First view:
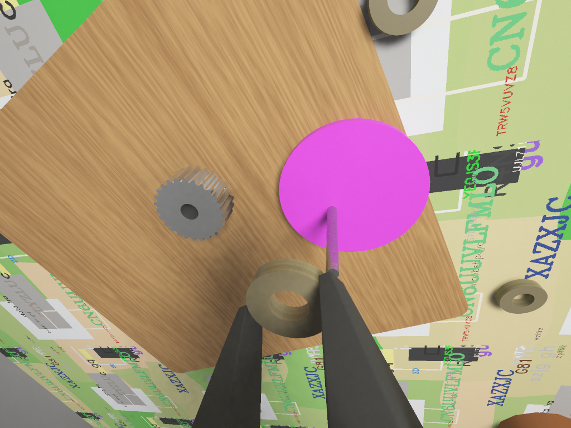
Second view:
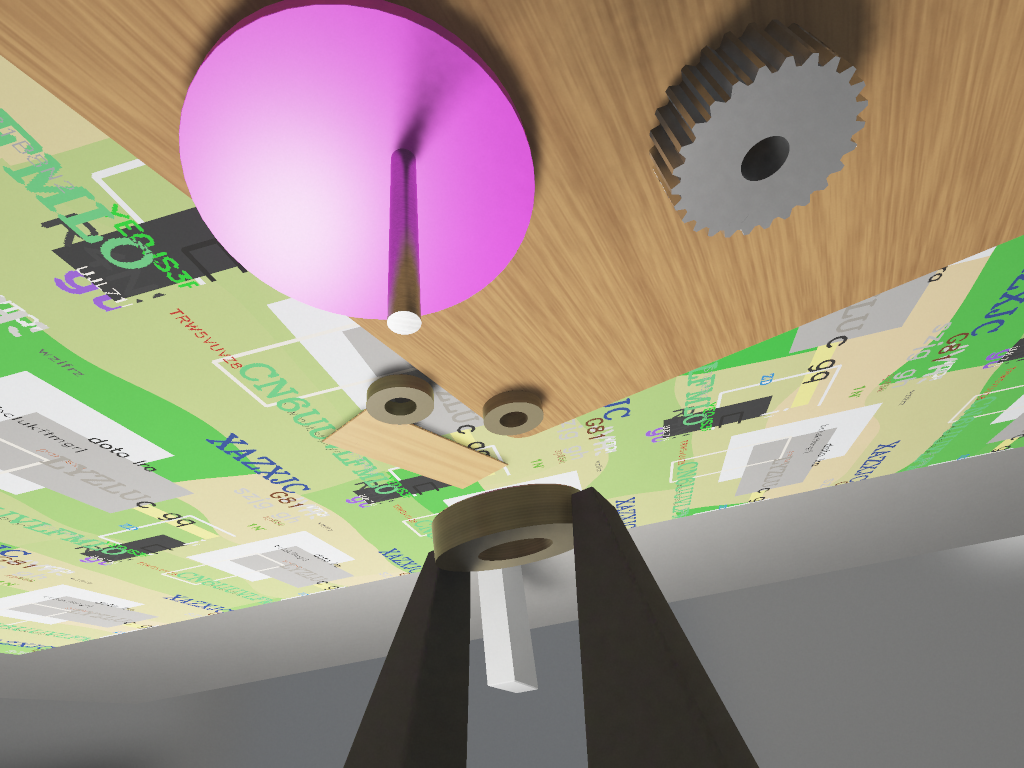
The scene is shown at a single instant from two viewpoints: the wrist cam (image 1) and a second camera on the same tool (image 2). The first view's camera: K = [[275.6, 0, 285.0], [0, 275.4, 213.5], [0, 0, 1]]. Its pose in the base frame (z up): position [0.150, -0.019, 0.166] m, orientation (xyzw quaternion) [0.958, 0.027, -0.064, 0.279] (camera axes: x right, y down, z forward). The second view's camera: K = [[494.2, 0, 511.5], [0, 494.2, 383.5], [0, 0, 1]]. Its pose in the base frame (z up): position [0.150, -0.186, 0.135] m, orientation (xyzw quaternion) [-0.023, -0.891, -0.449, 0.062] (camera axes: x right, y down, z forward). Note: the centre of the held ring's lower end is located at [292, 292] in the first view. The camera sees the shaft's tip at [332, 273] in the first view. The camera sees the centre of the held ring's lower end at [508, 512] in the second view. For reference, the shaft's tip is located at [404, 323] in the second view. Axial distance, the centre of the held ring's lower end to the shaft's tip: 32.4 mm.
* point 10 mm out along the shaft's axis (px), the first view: [332, 289]
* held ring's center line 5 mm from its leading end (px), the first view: [289, 302]
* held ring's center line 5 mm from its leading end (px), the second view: [513, 538]
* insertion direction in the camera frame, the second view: [-0.13, -0.80, 0.59]
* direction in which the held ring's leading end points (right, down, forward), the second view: [-0.18, -0.84, 0.51]
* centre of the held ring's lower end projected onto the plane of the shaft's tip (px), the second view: [490, 378]
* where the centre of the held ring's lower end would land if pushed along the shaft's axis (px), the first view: [300, 237]
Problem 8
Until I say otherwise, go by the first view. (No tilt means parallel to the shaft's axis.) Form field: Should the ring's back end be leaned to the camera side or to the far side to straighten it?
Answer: The back end should be leaned 5.2° to the far side.
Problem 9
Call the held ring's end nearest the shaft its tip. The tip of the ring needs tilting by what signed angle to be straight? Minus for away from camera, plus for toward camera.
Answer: +5.2°
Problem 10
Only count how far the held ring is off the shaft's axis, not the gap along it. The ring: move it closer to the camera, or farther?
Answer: Farther
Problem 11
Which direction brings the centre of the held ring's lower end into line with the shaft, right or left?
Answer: right
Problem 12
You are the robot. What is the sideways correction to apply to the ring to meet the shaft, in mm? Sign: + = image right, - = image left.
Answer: +15.8 mm
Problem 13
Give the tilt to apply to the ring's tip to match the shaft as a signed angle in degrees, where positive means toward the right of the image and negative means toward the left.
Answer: -2.9°
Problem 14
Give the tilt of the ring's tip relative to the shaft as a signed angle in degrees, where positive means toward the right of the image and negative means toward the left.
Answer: +2.9°
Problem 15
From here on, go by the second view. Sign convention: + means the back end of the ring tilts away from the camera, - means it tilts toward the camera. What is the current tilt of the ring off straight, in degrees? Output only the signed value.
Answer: +5.0
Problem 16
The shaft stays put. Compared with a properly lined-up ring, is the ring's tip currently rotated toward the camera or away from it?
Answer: The tip is rotated 5.0° toward the camera.
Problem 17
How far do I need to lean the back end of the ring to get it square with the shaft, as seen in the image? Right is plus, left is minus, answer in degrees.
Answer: -3.2°
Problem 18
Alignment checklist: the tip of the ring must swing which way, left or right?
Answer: right
